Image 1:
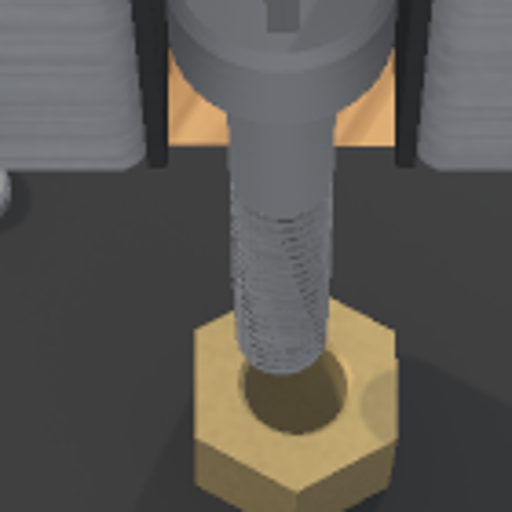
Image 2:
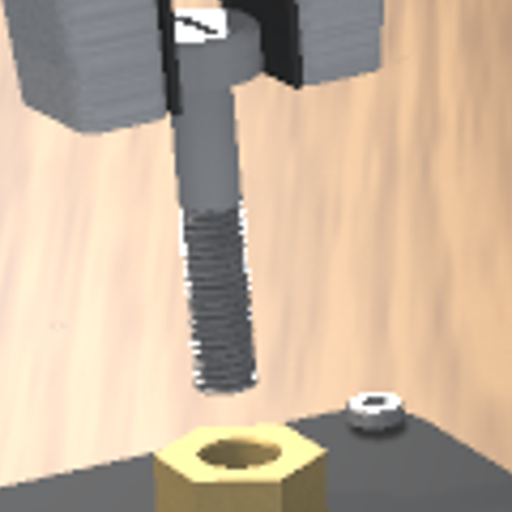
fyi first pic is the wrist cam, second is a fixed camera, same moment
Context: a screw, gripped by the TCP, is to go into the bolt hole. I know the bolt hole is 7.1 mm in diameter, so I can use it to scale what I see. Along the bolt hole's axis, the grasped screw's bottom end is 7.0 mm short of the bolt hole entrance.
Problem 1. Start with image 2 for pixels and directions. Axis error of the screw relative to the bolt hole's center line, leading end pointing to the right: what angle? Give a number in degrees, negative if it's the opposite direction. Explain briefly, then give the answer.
Leading end at [226, 385]
30 mm back along its center line: [199, 73]
If it were straight, that would be at [215, 75]
The difference has a component of 16.0 px to the left
At about 11.16 px/mm, that's 16.0 / 11.16 = 1.4 mm
Its back end leans asin(1.4 / 30) = 3° that way, so its leading end points to the right
Final answer: 3

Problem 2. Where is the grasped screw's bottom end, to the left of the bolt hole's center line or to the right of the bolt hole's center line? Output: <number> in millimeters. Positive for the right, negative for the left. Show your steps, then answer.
Leading end at [226, 385], bolt hole at [239, 452]
Gap along the axis ≈ 7.0 mm
Pushed straight in, it lands at [228, 455]
Its miss has a component of 11.1 px to the left
Scale that way ≈ 10.95 px/mm
Offset = 11.1 / 10.95 = 1.0 mm
Final answer: -1.0

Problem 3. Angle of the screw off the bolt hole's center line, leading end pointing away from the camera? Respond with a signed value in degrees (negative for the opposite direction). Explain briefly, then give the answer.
Leading end at [226, 385]
30 mm back along its center line: [199, 73]
If it were straight, that would be at [215, 75]
The difference has a component of 3.9 px further from the camera
At about 3.54 px/mm, that's 3.9 / 3.54 = 1.1 mm
Its back end leans asin(1.1 / 30) = 2° that way, so its leading end points nearer to the camera
Final answer: -2
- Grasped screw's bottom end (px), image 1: [281, 336]
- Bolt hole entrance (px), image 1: [295, 384]
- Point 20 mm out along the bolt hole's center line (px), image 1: [307, 231]
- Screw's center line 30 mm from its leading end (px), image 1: [281, 27]
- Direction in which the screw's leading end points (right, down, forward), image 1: [0.00, 0.31, 0.95]
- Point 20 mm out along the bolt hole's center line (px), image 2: [232, 249]
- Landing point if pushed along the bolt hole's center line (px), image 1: [278, 384]

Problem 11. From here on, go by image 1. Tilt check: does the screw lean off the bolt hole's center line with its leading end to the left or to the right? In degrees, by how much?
Right, 2°
